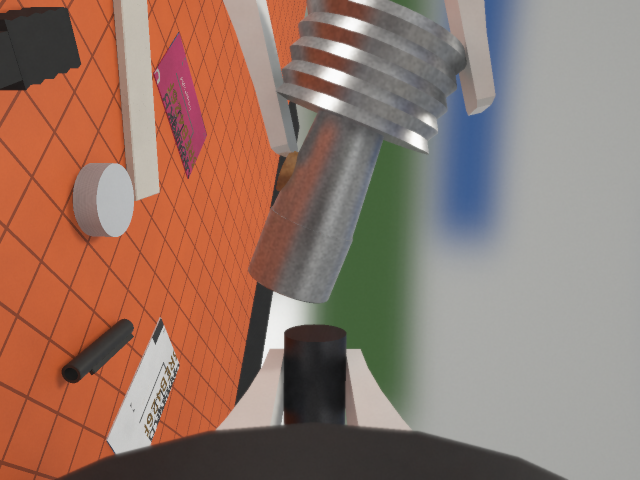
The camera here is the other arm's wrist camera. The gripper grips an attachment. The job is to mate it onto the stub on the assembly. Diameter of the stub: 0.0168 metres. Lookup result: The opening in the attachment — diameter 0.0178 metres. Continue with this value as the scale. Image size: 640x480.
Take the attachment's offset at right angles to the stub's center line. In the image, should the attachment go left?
No

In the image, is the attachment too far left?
Yes

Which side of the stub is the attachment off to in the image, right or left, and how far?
Left, 7.3 mm

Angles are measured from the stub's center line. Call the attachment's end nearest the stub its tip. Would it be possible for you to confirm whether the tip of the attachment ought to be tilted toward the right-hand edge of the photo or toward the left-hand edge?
It ought to be tilted toward the right-hand edge.

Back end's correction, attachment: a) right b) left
b

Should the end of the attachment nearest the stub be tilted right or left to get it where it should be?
right

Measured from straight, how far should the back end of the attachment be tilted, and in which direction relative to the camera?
5°, away from the camera

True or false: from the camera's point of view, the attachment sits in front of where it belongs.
True
